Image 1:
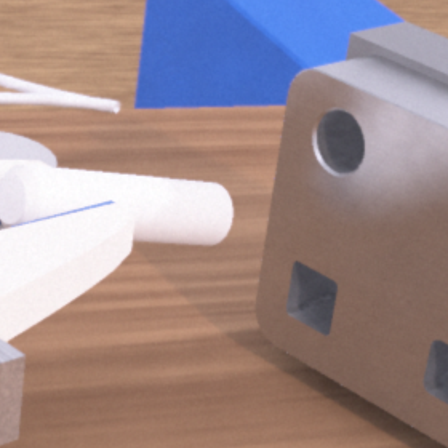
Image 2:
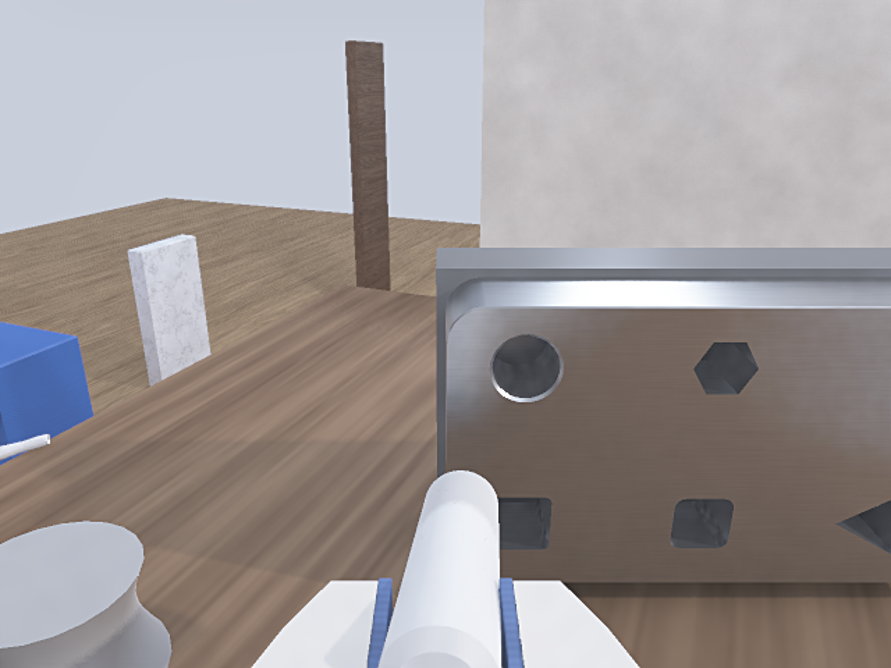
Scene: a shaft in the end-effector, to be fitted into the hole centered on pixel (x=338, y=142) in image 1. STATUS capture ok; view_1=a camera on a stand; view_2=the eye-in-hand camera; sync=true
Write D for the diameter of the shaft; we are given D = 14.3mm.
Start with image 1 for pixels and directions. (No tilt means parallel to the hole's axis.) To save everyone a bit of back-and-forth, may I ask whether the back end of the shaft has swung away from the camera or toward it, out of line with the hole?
Toward
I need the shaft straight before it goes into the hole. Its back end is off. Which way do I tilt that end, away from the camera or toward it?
Away from the camera.
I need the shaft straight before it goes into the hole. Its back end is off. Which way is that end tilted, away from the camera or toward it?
Toward the camera.
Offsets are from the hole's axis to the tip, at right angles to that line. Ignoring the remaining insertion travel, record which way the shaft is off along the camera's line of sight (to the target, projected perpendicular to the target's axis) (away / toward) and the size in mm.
Away, 22.3 mm
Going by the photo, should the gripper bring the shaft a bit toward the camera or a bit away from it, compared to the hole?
A bit toward the camera, 22.3 mm.
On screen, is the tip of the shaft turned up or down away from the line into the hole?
down
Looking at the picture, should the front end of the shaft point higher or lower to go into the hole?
higher
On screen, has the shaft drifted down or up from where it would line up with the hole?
Down
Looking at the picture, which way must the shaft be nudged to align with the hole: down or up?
Up
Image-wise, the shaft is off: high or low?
Low
